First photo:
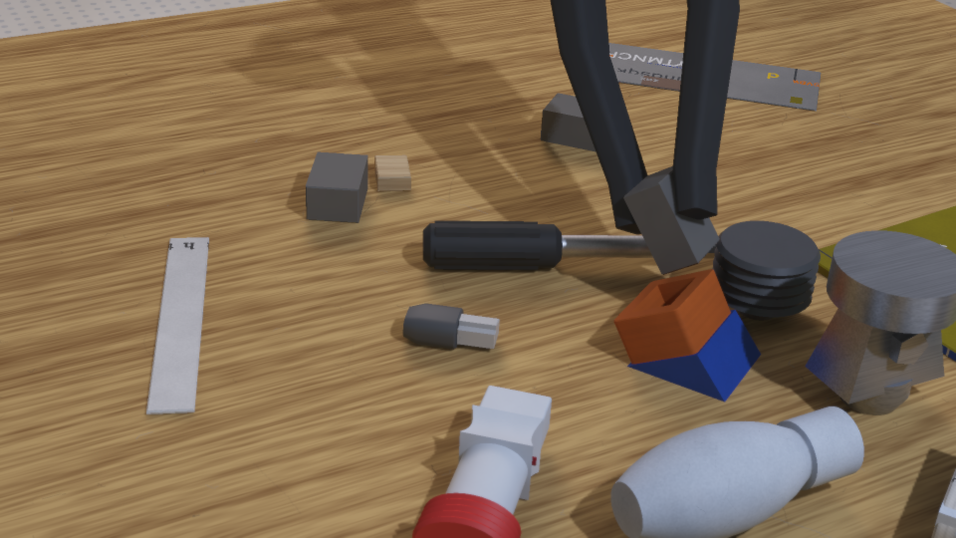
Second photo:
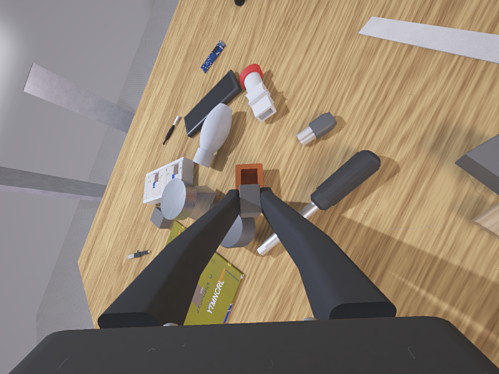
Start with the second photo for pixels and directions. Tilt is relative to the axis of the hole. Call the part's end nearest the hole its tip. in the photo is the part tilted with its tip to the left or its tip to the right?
left
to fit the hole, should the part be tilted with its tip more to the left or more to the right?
right
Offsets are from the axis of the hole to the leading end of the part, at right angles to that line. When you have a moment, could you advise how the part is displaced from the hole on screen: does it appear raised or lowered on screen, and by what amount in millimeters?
Lowered, 28.3 mm
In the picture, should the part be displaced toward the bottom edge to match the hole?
No
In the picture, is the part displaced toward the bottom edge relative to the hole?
Yes
